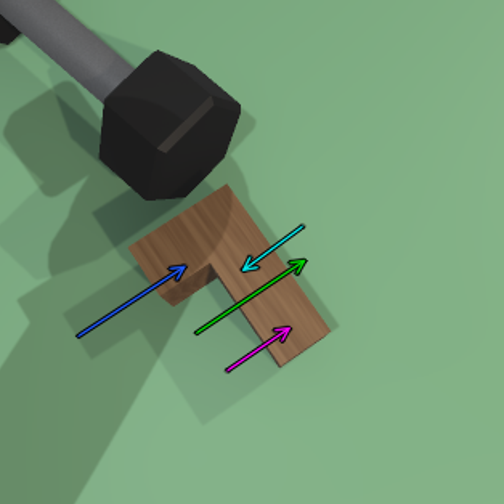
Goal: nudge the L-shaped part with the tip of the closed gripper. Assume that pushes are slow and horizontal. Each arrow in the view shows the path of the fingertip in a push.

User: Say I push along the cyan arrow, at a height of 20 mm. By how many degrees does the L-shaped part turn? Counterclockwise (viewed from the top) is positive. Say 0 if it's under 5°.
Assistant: 0
